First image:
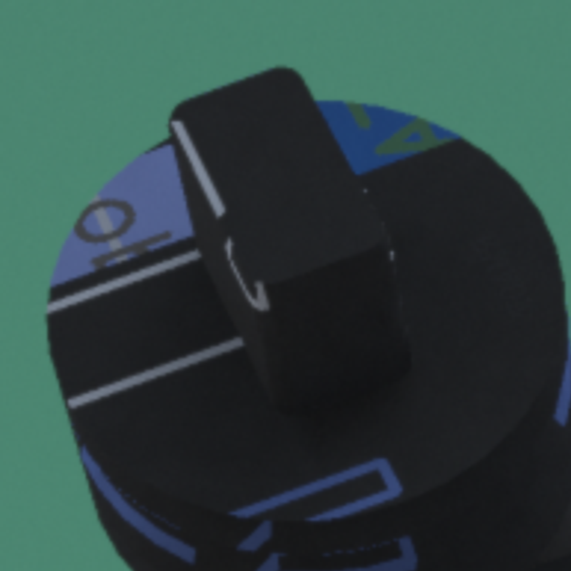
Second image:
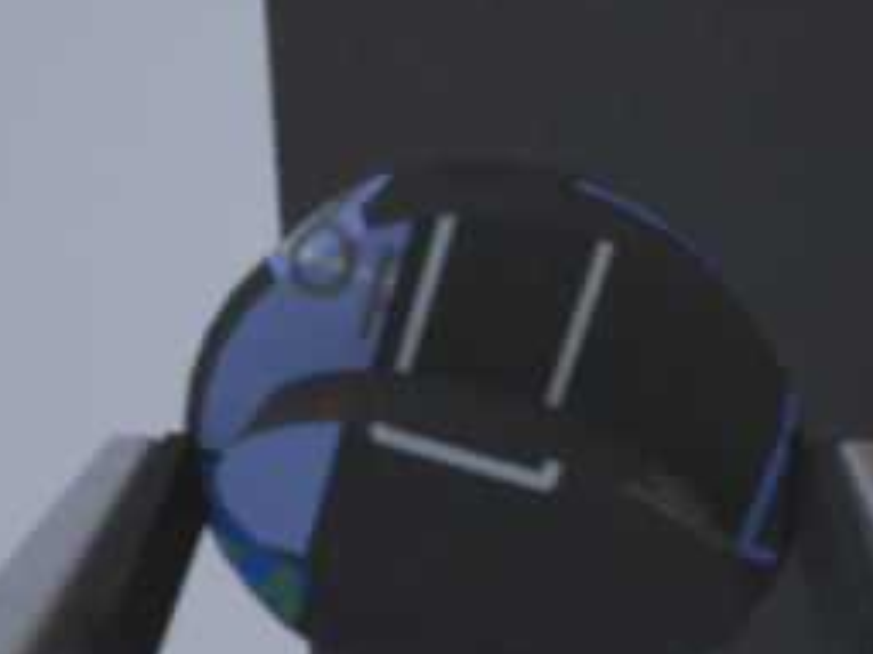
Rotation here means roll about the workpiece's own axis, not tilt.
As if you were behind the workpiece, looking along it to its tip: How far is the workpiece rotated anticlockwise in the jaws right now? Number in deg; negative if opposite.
-17.1
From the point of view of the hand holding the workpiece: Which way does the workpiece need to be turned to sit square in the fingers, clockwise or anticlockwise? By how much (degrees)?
17.1 degrees anticlockwise
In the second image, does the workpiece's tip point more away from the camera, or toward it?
away
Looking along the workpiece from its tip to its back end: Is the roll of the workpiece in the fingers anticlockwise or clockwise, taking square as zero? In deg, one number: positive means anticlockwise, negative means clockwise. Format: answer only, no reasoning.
17.1
